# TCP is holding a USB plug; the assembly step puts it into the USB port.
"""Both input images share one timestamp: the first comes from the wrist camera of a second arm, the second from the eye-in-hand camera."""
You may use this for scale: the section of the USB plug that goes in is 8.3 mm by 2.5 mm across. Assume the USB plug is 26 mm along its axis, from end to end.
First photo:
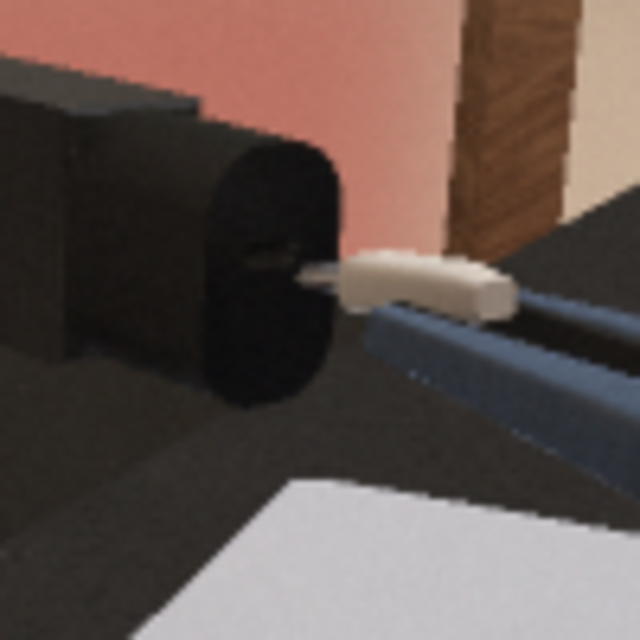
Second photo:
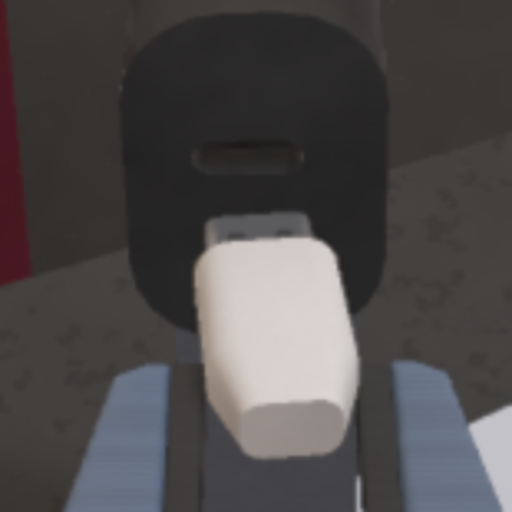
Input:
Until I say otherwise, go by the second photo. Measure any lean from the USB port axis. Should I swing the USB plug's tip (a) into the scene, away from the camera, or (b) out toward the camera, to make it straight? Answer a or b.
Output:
b

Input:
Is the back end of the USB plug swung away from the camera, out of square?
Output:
No

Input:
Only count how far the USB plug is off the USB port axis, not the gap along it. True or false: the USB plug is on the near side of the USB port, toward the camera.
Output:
False

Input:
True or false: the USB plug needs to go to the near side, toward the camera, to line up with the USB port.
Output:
True

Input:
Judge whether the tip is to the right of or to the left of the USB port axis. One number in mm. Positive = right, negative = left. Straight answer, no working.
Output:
1

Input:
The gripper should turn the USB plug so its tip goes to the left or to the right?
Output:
So the tip goes to the right.

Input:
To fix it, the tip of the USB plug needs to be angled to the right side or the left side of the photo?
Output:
It needs to be angled to the right side.
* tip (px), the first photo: (320, 274)
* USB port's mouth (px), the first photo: (270, 254)
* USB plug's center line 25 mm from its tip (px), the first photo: (488, 298)
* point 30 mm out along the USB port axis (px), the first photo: (448, 311)
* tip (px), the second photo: (256, 226)
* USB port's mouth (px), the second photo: (247, 157)
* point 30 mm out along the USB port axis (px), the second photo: (246, 409)
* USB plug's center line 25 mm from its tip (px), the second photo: (290, 418)
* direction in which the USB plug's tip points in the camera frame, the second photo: [-0.09, -0.44, 0.89]
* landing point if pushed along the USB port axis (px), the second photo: (256, 165)
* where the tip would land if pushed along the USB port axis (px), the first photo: (274, 259)
